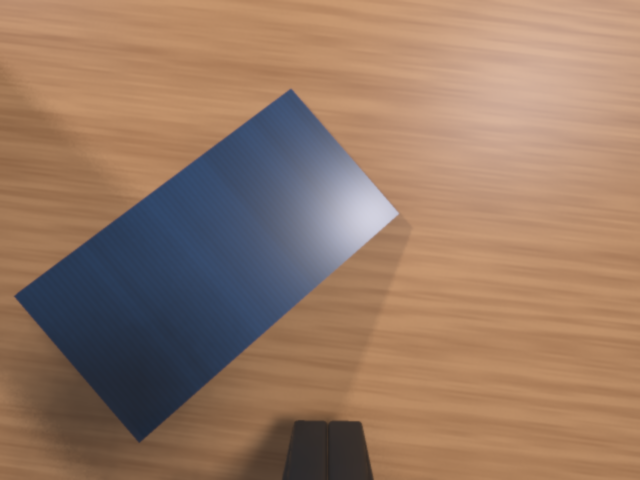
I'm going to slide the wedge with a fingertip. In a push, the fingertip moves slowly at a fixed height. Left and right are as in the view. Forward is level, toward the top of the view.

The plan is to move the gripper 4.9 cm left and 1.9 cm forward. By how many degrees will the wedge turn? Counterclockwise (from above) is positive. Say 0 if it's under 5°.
-19
